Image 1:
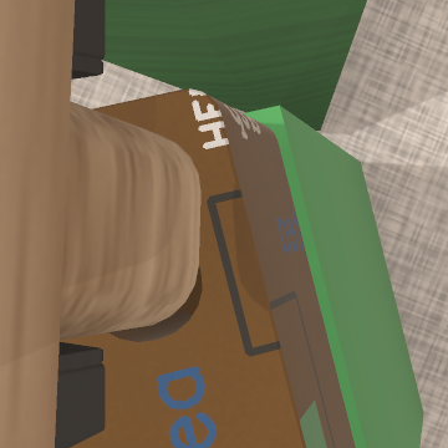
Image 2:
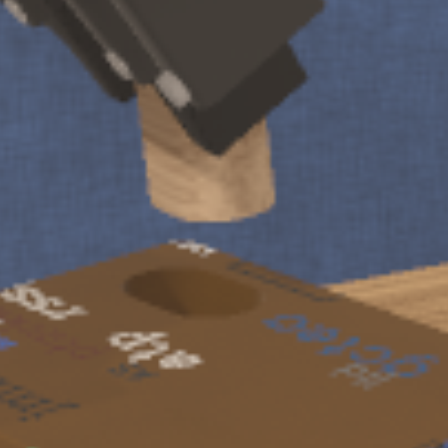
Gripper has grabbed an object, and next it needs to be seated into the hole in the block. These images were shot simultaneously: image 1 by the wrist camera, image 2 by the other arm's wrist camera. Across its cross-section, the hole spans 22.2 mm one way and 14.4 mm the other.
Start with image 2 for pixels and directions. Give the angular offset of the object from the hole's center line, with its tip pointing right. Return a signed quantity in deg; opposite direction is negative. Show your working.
Tip at (212, 200)
10 mm back along its center line: (204, 132)
If it were straight, that would be at (212, 132)
The difference has a component of 7.9 px left
At about 7.24 px/mm, that's 7.9 / 7.24 = 1.1 mm
Its back end leans asin(1.1 / 10) = 6° that way, so its tip points right
Final answer: 6

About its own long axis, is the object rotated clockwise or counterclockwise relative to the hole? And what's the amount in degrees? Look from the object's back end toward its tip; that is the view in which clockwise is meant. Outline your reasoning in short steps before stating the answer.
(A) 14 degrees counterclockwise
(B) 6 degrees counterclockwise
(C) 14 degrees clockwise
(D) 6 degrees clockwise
Across its tip, its midline runs from (167, 212) to (256, 189)
Matched to the hole, that would run from (173, 215) to (250, 187)
So it's rolled about 14° clockwise
Final answer: C

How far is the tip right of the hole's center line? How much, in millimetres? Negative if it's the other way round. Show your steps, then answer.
Tip at (212, 200), hole at (192, 292)
Gap along the axis ≈ 11.5 mm
Pushed straight in, it lands at (213, 278)
Its miss has a component of 20.9 px right
Scale that way ≈ 7.2 px/mm
Offset = 20.9 / 7.2 = 2.9 mm
Final answer: 2.9

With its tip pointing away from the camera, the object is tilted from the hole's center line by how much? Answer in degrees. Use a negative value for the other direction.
-1

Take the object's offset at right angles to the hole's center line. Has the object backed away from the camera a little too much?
Yes

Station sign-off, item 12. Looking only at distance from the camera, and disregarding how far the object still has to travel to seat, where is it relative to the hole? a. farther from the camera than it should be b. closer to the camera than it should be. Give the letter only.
a
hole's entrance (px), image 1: (135, 255)
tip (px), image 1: (136, 229)
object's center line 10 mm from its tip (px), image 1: (81, 223)
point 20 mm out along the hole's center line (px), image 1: (45, 264)
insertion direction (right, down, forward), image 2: [-0.02, 0.98, 0.21]
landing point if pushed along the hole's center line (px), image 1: (175, 228)

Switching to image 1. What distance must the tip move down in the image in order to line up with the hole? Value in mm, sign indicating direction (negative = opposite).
3.1
